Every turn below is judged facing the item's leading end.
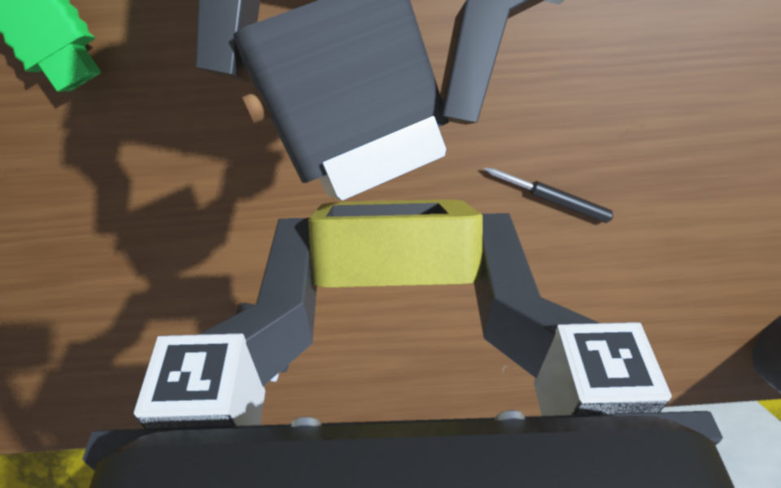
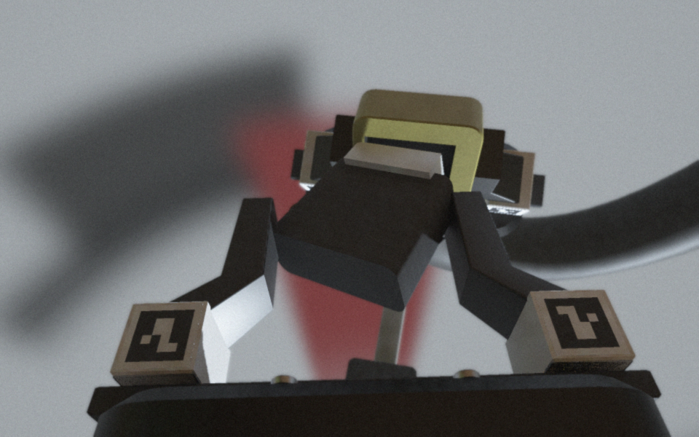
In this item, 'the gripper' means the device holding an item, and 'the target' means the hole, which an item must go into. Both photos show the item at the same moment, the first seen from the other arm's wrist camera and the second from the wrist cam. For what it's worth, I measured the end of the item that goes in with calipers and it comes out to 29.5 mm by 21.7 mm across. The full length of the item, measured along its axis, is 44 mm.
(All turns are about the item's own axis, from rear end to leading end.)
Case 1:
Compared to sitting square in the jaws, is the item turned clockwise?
Yes
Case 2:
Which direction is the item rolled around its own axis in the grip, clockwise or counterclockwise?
Clockwise
